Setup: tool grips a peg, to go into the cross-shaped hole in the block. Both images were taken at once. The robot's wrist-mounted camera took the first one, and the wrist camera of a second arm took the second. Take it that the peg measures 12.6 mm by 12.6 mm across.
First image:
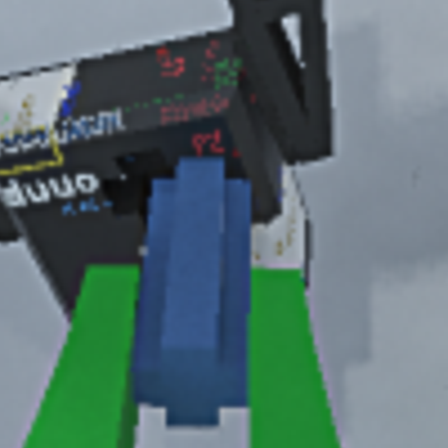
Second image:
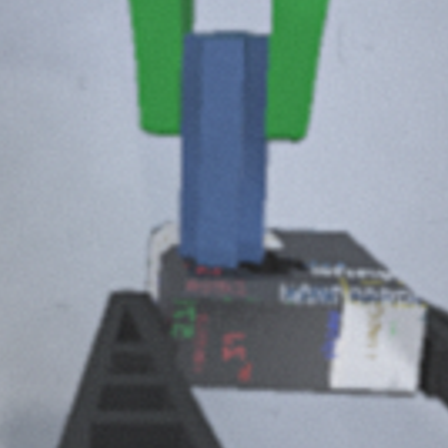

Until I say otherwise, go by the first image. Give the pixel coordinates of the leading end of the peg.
(202, 197)
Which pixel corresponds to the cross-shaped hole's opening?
(153, 190)
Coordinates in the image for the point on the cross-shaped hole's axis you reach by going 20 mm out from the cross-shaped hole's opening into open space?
(134, 300)
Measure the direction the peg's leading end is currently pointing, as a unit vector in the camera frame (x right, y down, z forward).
[0.00, -0.62, 0.79]
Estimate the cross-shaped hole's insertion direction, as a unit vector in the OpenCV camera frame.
[0.04, -0.66, 0.75]
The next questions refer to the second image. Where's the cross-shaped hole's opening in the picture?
(262, 262)
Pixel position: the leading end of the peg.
(221, 253)
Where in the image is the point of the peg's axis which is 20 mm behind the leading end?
(225, 125)
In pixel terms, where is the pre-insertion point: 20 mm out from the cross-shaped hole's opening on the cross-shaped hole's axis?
(275, 133)
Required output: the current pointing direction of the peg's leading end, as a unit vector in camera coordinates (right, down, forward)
[0.01, 0.97, 0.26]
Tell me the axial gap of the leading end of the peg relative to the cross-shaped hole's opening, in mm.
1
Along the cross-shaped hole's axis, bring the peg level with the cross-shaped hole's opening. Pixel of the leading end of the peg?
(221, 256)
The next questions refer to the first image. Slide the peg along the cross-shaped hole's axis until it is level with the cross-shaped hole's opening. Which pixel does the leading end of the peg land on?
(203, 194)
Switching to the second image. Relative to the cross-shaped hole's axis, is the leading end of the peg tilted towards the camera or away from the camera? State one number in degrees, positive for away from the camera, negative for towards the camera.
+2.6
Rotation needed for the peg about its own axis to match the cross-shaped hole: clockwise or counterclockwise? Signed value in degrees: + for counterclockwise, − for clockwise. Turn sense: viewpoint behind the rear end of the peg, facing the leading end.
+16.3
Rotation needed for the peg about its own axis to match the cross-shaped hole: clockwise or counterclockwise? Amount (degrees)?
16.3 degrees counterclockwise
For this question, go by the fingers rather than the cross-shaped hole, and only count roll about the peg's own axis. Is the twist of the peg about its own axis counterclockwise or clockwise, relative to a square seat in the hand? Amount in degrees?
0.0 degrees
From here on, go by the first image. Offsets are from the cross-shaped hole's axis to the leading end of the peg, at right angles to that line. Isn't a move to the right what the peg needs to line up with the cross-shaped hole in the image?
No
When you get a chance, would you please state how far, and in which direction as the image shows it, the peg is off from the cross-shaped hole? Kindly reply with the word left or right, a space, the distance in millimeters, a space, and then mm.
right 6 mm
